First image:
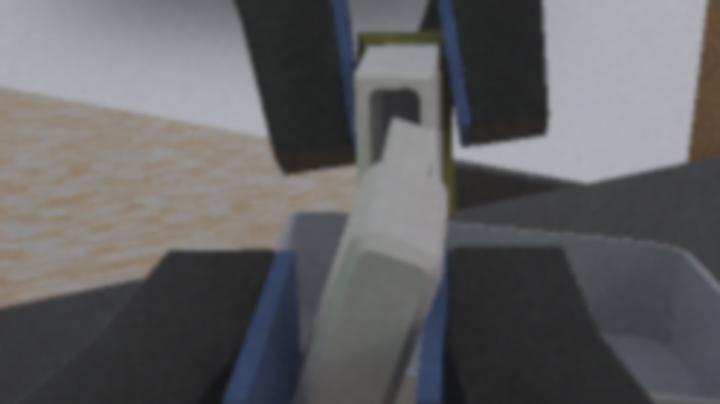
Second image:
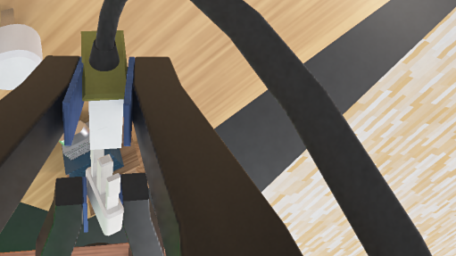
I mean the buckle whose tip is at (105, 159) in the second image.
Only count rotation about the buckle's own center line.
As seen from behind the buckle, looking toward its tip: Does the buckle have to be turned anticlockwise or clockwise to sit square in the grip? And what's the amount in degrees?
Anticlockwise, 21°

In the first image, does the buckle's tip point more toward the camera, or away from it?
Away

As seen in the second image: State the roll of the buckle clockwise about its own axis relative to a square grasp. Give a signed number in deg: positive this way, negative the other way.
-21

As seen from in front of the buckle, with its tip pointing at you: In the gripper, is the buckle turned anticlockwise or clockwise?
Anticlockwise

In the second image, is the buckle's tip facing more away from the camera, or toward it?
Toward
